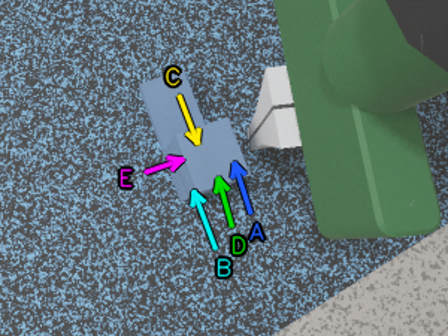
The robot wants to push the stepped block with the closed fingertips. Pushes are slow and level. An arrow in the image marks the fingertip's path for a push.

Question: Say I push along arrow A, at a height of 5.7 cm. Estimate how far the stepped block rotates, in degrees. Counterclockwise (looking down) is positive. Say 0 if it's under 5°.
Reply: 8

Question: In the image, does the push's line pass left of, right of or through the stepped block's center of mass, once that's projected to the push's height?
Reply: Right of it

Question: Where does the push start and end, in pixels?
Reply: From [250, 212] to [234, 163]
